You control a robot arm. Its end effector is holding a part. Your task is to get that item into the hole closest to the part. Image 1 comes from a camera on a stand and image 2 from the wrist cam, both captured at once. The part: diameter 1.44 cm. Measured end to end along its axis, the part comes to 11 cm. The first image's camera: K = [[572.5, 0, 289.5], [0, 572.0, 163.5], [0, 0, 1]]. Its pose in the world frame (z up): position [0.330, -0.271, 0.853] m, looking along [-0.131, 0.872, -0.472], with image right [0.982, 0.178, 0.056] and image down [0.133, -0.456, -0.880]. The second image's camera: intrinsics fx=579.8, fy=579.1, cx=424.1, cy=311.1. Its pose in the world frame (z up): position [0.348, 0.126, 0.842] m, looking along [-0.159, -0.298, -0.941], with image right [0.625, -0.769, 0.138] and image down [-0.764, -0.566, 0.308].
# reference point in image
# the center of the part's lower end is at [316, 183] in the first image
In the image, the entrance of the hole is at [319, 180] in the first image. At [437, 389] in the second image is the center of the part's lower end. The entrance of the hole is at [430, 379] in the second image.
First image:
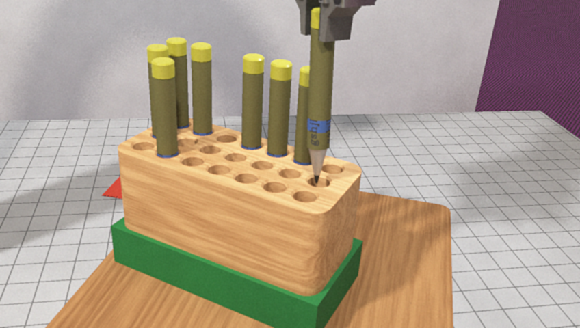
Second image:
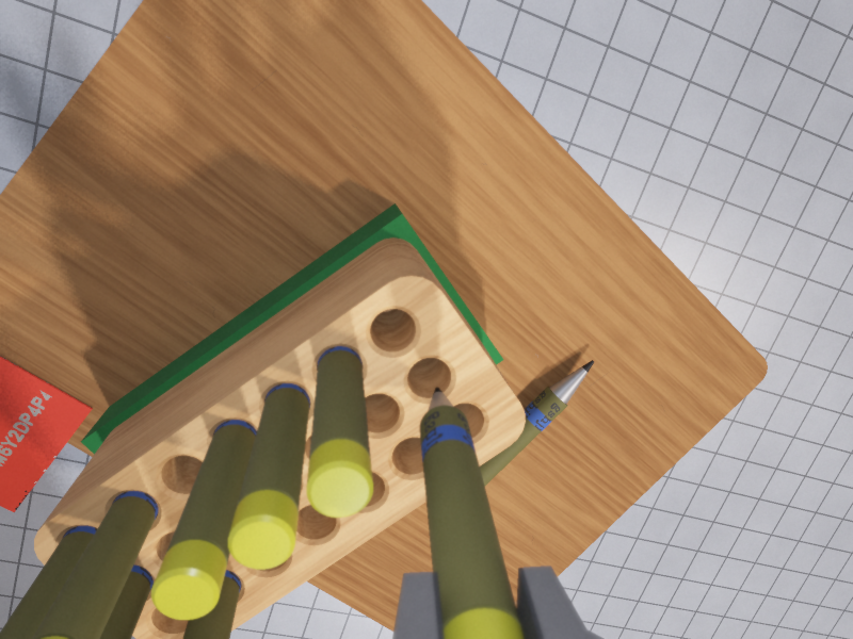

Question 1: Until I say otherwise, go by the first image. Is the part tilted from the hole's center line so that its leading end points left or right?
right

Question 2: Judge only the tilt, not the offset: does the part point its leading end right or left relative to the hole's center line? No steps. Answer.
right

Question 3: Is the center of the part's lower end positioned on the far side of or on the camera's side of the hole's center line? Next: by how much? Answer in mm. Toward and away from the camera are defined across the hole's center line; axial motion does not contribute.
camera's side, 3.9 mm

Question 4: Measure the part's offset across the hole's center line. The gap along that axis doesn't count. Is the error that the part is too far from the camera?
No

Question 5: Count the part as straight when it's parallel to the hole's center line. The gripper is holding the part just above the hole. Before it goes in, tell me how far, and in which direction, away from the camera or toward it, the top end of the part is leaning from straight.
4 degrees, away from the camera
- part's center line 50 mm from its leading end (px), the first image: [319, 109]
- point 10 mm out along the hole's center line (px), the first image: [320, 167]
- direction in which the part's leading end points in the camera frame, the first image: [-0.02, 0.91, 0.40]
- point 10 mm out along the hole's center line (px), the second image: [434, 393]
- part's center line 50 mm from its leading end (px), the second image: [452, 474]
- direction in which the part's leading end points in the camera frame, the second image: [-0.05, -0.31, 0.95]
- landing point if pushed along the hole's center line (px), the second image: [437, 388]
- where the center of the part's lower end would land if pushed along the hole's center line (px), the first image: [316, 183]
